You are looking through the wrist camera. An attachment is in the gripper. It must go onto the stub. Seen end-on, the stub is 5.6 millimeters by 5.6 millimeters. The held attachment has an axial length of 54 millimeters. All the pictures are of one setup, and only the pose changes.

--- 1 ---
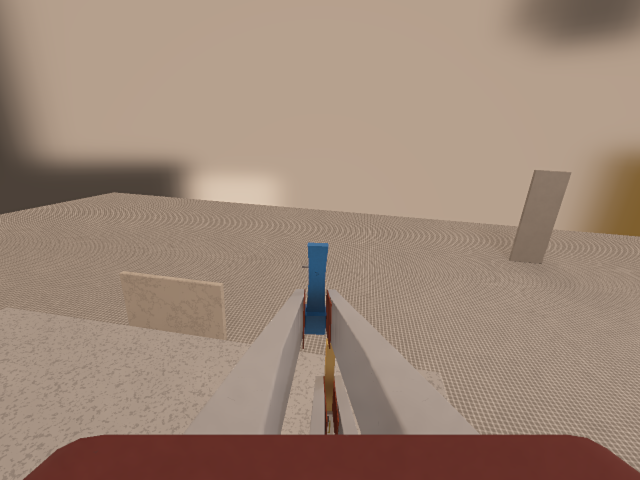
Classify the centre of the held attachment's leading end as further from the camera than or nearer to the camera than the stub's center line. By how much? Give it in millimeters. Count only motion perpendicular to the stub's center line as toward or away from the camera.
Nearer, 1.8 mm

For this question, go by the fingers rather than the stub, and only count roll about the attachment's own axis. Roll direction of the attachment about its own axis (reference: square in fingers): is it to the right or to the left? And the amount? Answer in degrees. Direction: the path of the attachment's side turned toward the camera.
0 degrees

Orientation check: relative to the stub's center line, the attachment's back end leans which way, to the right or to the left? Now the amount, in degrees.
0 degrees

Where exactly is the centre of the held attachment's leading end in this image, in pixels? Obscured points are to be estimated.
[314, 328]

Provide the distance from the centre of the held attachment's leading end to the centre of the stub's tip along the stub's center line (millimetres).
10.1 mm

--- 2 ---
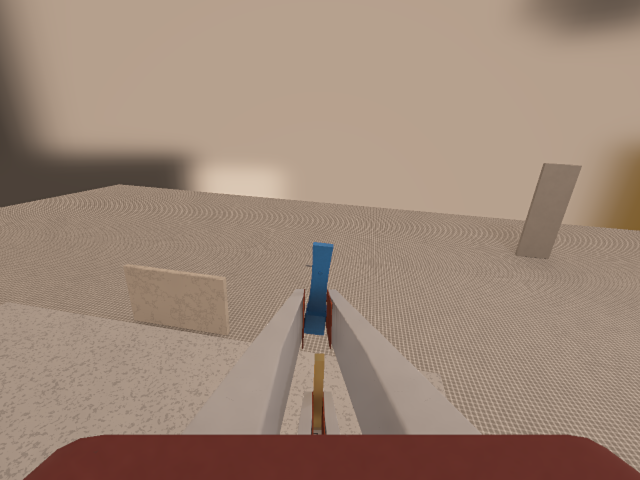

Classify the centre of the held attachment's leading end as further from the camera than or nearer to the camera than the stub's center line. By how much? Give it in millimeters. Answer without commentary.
Further, 10.5 mm

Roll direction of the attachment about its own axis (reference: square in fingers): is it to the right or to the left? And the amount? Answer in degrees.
Left, 5 degrees

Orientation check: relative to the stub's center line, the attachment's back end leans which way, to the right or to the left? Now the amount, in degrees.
Right, 3 degrees

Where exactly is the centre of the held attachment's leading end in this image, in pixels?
[314, 328]

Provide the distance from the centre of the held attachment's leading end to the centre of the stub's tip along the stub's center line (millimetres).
11.7 mm

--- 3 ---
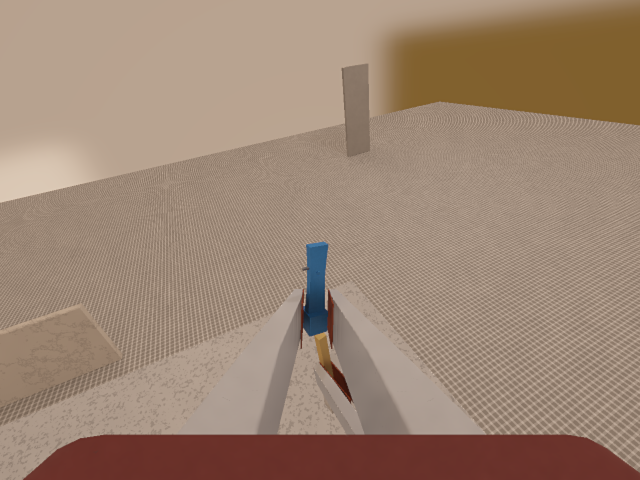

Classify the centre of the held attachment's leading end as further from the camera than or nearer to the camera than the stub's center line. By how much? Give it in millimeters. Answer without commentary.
Nearer, 3.0 mm

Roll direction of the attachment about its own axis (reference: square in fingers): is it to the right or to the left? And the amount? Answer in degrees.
Right, 26 degrees

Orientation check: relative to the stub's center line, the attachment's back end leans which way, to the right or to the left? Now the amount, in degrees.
Right, 11 degrees

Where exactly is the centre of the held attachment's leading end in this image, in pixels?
[314, 328]

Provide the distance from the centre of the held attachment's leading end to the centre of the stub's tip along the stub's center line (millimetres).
10.9 mm

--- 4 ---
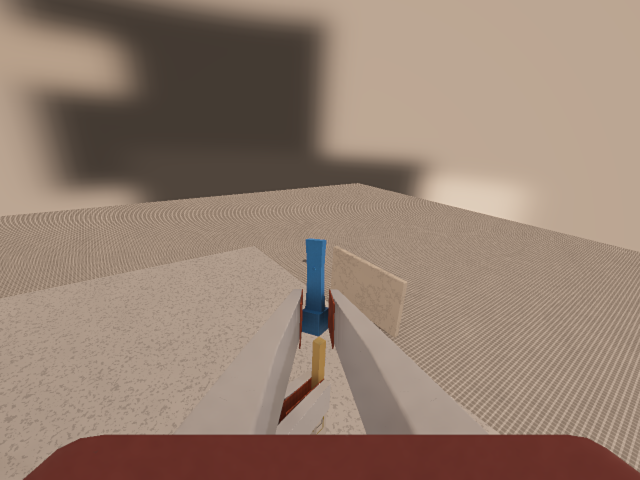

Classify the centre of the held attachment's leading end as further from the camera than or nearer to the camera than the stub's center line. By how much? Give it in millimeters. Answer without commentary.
Nearer, 0.1 mm

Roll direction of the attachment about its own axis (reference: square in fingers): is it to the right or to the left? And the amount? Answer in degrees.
Left, 30 degrees

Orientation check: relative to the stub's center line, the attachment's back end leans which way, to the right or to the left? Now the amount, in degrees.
Left, 2 degrees

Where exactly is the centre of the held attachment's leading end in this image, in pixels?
[315, 330]

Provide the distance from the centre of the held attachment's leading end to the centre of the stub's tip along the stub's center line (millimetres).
7.5 mm

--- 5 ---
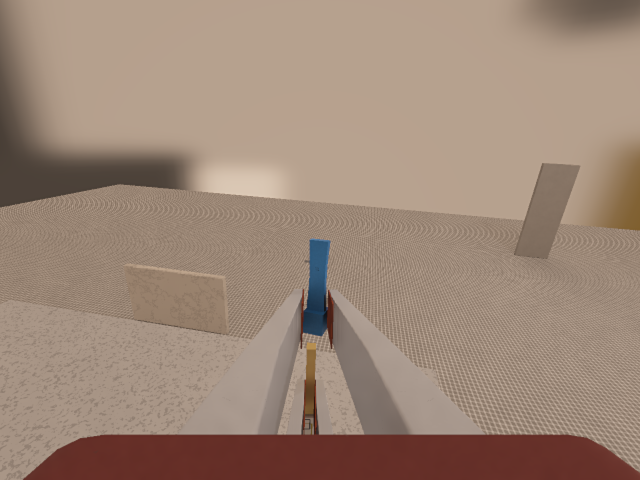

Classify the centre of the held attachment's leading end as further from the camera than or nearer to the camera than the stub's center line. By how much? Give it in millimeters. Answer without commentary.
Nearer, 0.9 mm

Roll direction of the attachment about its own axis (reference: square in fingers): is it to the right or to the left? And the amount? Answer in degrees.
Left, 20 degrees

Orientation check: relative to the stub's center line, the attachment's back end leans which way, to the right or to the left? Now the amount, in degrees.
Right, 1 degree

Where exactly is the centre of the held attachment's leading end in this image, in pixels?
[315, 330]

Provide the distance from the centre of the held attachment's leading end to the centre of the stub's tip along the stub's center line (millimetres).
12.4 mm

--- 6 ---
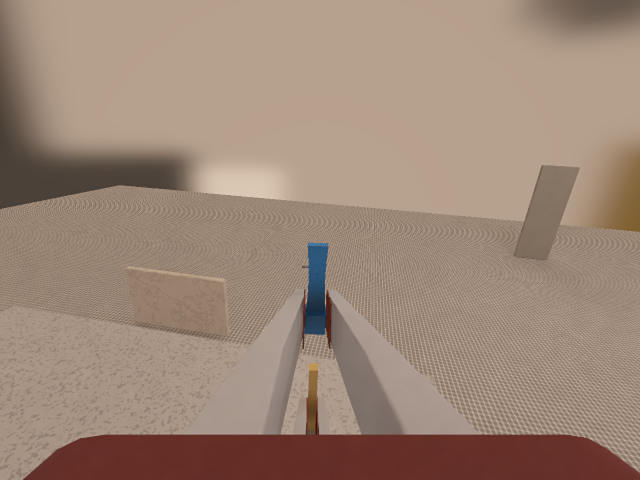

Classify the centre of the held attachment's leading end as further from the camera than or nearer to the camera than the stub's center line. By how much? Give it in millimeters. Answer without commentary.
0.0 mm

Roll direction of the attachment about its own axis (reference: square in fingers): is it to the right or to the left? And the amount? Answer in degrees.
0 degrees

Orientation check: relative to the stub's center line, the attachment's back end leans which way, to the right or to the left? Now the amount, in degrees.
0 degrees

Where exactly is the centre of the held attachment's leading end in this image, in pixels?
[314, 328]

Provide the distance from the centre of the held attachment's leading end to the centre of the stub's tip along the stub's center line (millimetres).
29.3 mm

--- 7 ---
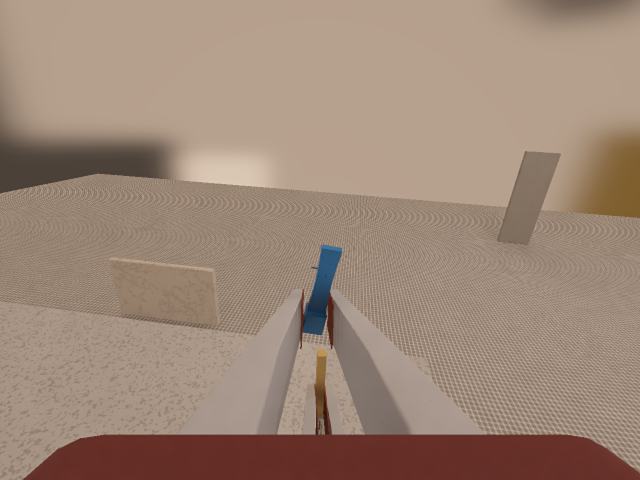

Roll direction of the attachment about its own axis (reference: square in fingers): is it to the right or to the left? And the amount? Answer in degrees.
0 degrees

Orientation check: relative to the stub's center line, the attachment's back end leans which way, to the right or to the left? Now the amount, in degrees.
Right, 10 degrees

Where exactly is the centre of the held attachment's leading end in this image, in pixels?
[311, 327]

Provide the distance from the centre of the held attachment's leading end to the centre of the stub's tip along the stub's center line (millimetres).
19.7 mm

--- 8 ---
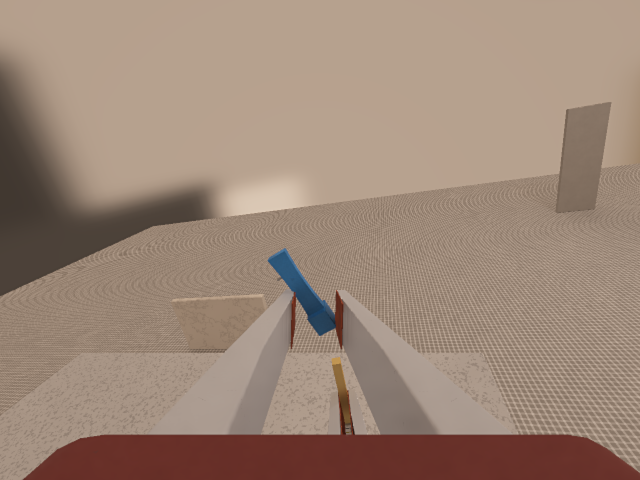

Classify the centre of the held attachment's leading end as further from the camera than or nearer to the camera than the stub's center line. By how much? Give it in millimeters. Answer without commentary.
Nearer, 5.6 mm

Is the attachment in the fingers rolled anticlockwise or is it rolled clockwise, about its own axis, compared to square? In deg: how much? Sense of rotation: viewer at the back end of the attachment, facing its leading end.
Clockwise, 1 degree

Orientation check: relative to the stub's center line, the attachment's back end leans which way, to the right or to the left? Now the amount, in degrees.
Left, 20 degrees

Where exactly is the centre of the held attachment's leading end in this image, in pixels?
[327, 325]

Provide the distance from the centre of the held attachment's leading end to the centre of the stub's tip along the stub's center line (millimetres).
31.9 mm
